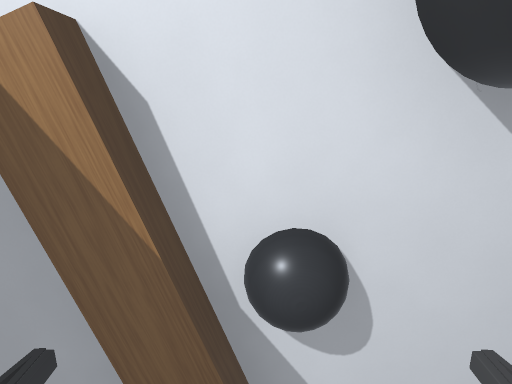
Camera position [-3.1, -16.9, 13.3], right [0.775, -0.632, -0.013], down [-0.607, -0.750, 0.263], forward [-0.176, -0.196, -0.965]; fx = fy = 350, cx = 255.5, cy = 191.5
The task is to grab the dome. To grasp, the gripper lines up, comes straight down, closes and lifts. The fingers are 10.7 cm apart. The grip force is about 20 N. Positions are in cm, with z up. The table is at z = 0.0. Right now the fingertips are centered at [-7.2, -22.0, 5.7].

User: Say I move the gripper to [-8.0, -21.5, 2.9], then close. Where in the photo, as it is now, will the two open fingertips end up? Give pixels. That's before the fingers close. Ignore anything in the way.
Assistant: [77, 299] and [392, 300]

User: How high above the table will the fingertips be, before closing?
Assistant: 2.9 cm

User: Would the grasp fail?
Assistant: Yes

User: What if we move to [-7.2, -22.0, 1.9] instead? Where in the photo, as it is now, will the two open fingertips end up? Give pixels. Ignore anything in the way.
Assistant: [115, 283] and [409, 283]
